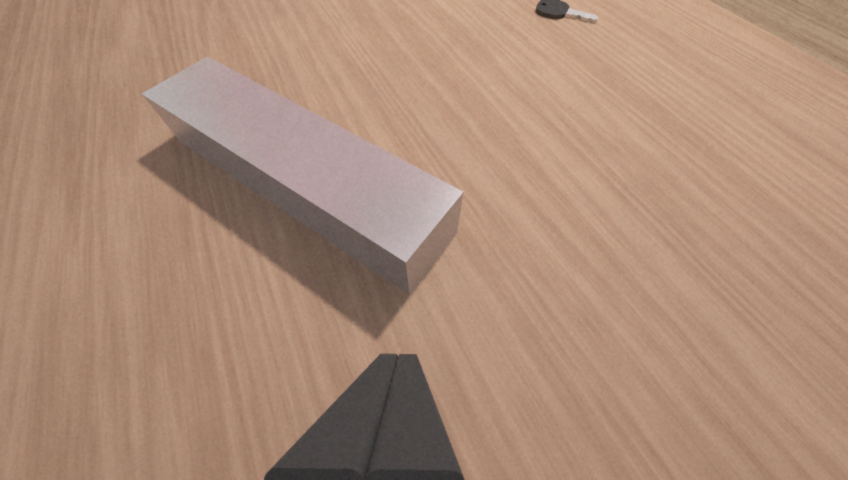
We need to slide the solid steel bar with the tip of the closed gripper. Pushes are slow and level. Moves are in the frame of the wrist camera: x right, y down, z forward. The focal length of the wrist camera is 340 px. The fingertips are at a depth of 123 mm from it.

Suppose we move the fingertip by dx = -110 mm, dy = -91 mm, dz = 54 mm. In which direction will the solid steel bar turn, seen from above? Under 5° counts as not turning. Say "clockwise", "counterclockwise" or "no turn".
no turn
